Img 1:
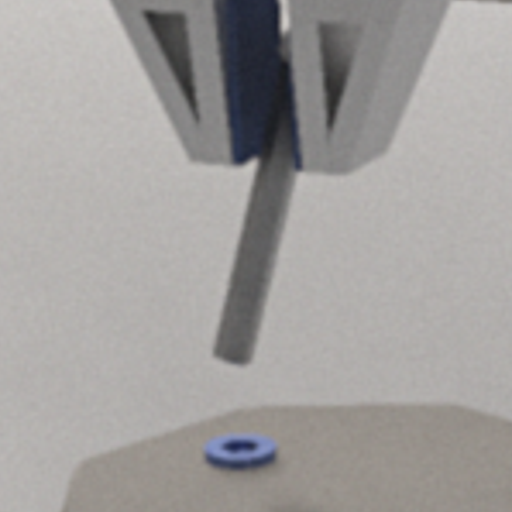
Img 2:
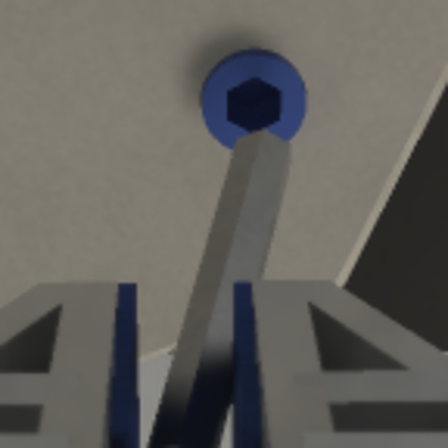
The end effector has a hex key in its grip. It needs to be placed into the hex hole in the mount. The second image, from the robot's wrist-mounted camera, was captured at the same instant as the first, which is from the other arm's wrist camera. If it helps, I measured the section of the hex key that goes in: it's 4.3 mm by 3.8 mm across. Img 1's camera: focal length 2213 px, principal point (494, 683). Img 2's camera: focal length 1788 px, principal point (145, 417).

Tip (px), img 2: (264, 152)
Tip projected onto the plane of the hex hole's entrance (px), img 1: (235, 447)
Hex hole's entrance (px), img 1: (240, 446)
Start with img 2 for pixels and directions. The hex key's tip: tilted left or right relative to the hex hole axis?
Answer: Right
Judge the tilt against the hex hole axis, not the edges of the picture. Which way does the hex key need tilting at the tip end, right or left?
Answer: Left
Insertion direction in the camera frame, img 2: [0.02, -0.52, 0.85]
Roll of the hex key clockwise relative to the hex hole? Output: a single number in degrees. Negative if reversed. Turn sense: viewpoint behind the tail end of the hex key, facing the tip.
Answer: 0
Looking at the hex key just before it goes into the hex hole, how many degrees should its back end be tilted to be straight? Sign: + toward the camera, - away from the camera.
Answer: +12°
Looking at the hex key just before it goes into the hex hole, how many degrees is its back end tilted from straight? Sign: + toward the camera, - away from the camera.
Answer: -12°
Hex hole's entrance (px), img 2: (254, 105)
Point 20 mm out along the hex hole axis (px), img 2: (265, 221)
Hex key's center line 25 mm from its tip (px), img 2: (196, 400)
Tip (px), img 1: (231, 361)
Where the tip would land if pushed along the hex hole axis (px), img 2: (258, 100)
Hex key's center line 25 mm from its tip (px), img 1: (287, 127)
